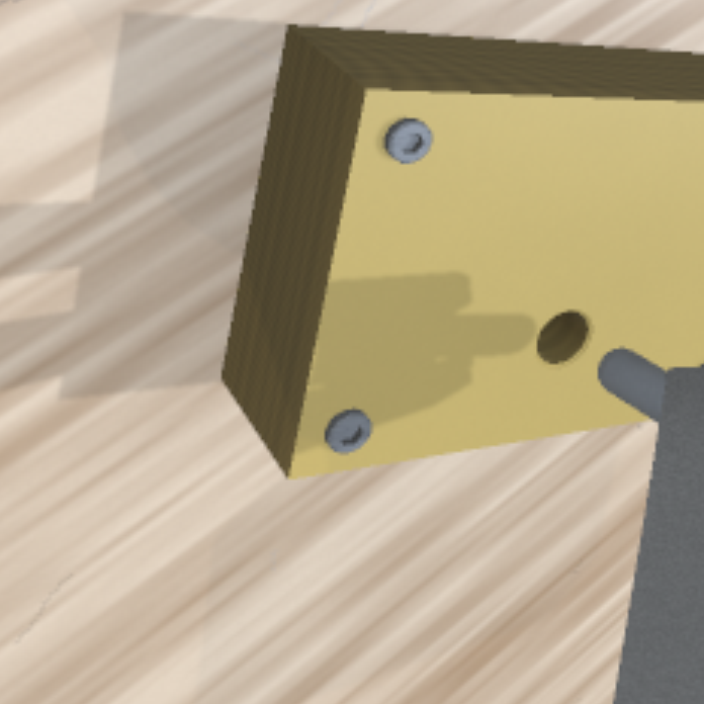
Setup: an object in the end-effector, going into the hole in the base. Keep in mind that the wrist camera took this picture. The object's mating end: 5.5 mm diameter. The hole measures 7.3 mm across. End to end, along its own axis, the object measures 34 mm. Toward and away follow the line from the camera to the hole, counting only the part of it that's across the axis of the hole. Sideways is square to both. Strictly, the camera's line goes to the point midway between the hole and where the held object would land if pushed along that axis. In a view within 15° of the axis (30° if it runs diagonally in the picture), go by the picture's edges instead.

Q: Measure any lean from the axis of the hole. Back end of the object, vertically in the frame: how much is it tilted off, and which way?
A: 7°, up
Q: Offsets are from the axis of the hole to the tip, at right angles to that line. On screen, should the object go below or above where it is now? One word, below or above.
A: below
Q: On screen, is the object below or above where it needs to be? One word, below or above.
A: above
